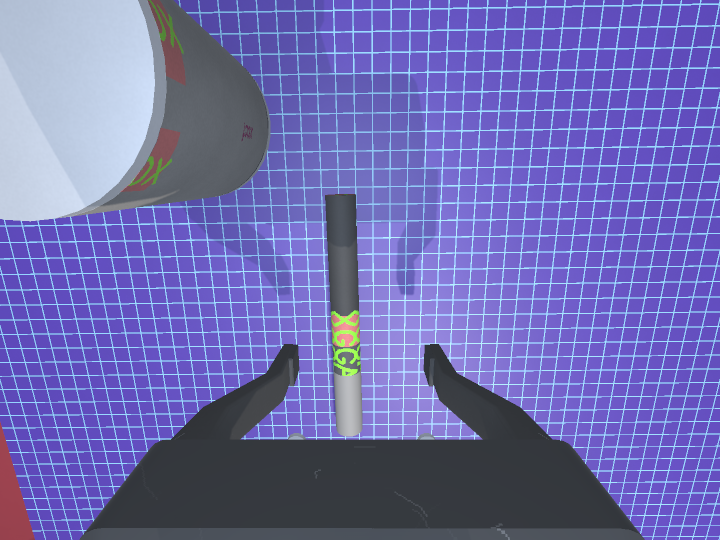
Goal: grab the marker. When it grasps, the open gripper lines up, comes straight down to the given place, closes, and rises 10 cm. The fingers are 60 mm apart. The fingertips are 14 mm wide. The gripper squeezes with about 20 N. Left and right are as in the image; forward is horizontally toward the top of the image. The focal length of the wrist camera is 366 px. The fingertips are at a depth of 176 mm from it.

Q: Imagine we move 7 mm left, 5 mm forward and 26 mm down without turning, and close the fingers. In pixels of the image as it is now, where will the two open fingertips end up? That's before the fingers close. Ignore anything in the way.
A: (292, 326) and (403, 326)

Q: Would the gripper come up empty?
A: Yes.

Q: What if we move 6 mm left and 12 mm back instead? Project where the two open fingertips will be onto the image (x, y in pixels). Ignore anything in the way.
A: (287, 378) and (410, 378)

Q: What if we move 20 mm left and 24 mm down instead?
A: (270, 335) and (380, 335)
